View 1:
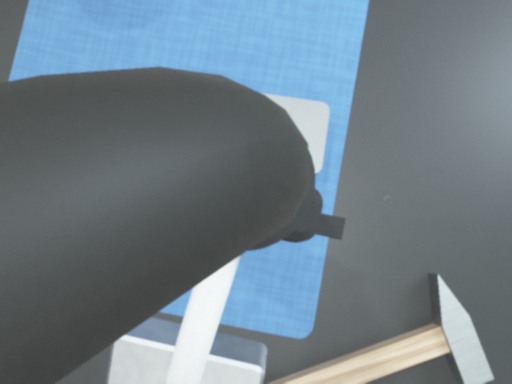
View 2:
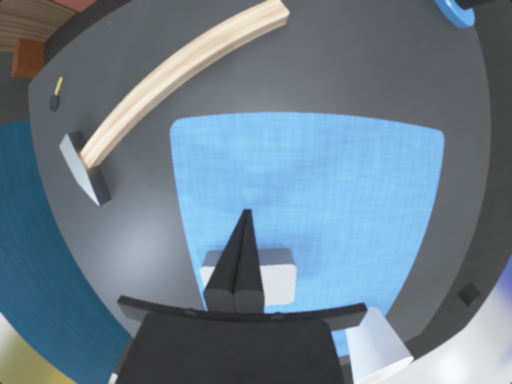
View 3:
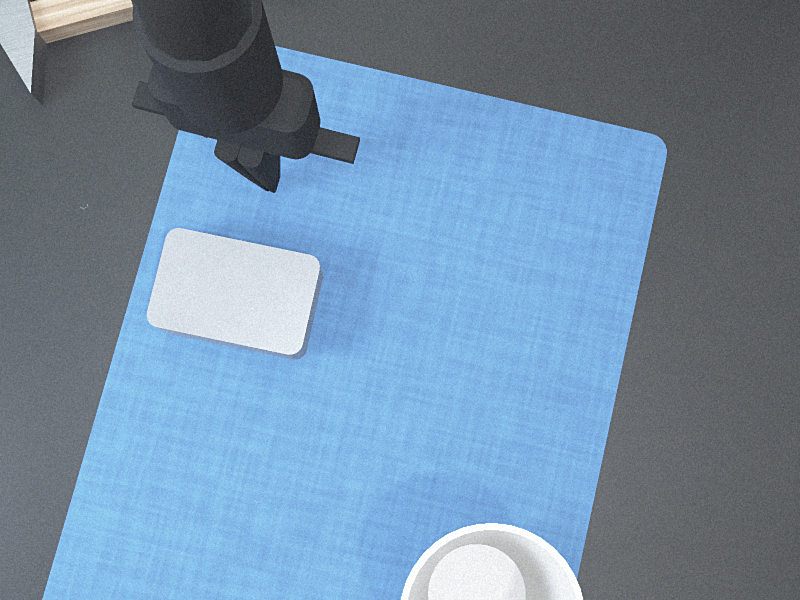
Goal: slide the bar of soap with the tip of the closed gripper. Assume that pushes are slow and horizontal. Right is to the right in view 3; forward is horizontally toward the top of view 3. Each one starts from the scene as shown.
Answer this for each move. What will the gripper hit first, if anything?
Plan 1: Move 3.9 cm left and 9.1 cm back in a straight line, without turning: The bar of soap
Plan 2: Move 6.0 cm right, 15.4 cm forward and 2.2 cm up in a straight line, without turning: Nothing
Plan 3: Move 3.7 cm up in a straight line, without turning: Nothing
